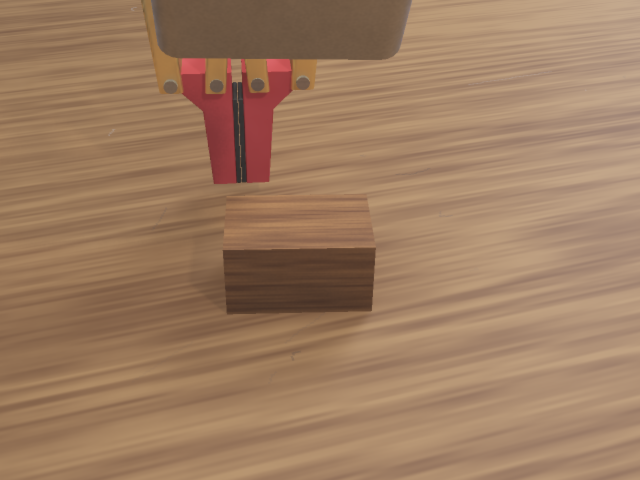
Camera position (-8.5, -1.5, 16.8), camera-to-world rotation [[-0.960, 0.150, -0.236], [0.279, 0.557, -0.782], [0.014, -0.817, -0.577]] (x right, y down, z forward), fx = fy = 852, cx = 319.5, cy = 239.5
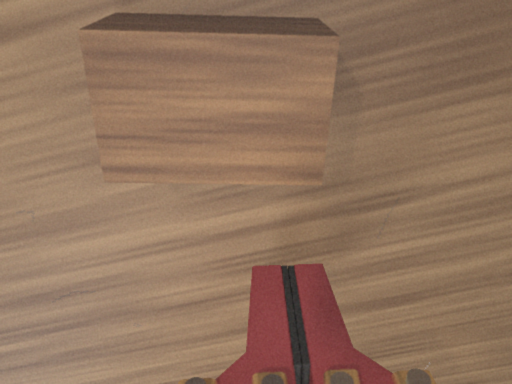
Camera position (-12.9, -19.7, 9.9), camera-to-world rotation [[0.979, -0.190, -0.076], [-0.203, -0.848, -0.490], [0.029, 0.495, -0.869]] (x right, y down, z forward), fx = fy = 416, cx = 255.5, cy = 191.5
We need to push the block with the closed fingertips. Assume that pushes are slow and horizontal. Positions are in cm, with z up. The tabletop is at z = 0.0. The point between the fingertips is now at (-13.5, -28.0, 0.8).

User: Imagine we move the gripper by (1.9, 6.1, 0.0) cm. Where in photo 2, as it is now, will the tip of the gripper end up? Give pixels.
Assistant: (326, 58)

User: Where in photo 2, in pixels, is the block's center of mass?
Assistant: (216, 96)

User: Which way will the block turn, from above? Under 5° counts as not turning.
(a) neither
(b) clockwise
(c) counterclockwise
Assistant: c
